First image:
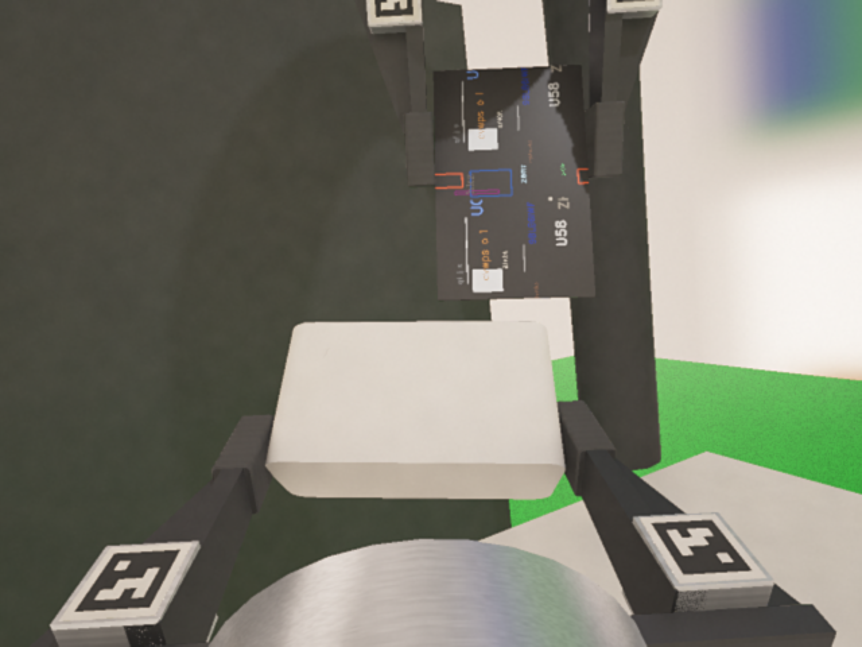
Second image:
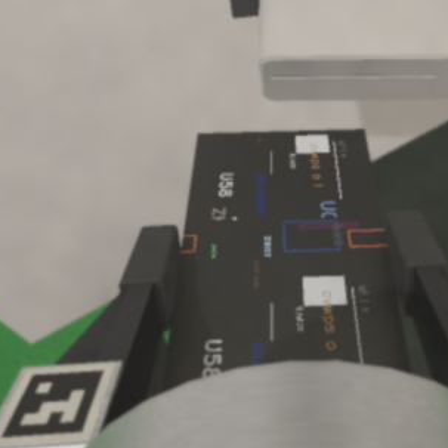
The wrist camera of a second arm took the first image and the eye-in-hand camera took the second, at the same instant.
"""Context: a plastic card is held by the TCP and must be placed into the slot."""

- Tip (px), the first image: (515, 298)
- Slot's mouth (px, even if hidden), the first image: (444, 342)
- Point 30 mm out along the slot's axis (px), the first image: (445, 270)
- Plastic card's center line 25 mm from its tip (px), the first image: (513, 228)
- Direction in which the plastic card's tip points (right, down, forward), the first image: [0.02, 0.99, -0.13]
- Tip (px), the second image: (281, 131)
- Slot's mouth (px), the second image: (354, 76)
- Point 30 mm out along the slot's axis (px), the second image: (359, 162)
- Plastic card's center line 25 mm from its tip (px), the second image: (282, 189)
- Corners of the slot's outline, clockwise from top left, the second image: (274, 76), (433, 74), (432, 76), (274, 78)
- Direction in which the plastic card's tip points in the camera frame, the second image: [-0.04, -0.67, 0.74]
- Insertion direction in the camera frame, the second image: [-0.02, -0.93, 0.36]
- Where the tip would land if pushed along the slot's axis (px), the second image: (281, 79)
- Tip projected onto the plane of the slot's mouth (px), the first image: (520, 345)
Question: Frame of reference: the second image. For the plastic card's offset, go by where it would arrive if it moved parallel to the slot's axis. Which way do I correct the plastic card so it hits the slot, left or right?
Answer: right
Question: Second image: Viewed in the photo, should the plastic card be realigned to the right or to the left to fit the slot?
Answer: Right
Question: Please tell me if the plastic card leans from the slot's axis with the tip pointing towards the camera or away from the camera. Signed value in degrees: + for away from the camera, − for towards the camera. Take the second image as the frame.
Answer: +26
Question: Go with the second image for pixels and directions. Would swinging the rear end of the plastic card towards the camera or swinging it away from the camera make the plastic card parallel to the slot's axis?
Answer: Away
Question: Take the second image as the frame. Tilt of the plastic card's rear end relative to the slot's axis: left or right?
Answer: Right
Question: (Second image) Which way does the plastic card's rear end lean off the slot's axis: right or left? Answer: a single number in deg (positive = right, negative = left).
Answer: +3
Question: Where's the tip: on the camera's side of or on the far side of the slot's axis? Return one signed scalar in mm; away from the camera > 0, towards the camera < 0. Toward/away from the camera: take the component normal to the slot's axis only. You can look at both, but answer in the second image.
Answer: +0.4
